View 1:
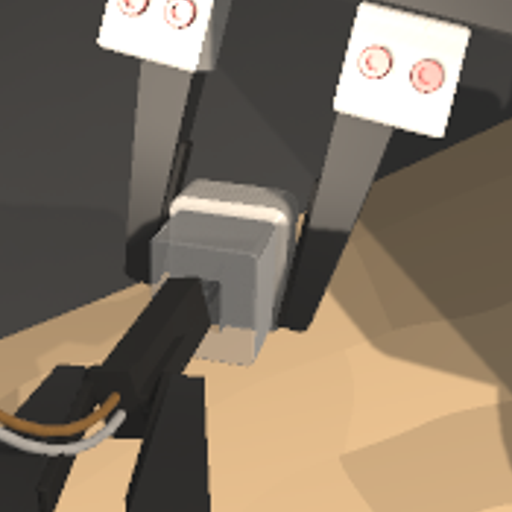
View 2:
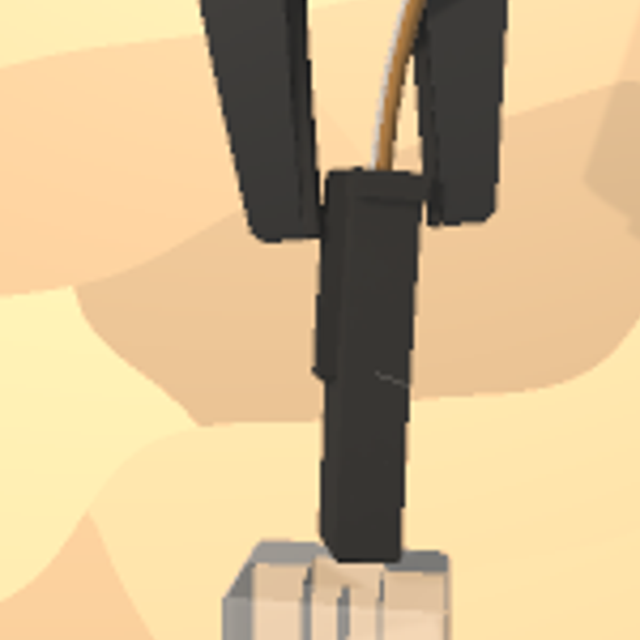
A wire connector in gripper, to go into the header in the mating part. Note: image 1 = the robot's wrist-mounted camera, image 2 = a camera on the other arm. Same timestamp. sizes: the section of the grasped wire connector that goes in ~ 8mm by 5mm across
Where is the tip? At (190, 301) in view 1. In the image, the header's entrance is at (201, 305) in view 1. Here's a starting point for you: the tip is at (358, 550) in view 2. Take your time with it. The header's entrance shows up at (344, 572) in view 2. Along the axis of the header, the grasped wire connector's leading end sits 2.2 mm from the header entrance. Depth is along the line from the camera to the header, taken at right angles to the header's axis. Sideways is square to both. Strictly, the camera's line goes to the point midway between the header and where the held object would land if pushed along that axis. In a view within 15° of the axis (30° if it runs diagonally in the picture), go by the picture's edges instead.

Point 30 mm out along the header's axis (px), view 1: (130, 414)
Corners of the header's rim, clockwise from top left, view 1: (183, 276), (220, 281), (219, 333), (183, 327)
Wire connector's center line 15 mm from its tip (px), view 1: (156, 351)
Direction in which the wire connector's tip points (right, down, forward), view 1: [0.20, -0.21, 0.96]
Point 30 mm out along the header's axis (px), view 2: (366, 182)
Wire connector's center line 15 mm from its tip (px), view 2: (367, 354)
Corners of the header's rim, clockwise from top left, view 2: (313, 556), (384, 561), (378, 590), (302, 584)
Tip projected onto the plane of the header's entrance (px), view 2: (357, 579)
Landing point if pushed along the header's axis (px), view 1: (194, 294)
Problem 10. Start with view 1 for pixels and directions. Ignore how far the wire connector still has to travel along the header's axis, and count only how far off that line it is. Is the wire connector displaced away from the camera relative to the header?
No
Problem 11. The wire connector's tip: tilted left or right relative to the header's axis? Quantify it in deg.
0.0°
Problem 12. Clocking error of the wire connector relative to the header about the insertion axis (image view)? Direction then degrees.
CCW 14.3 deg
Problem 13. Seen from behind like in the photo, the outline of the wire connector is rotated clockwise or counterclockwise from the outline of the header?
counterclockwise
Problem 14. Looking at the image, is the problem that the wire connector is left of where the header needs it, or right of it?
It's left of it.
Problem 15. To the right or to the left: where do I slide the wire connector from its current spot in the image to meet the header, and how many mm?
To the right, 2 mm
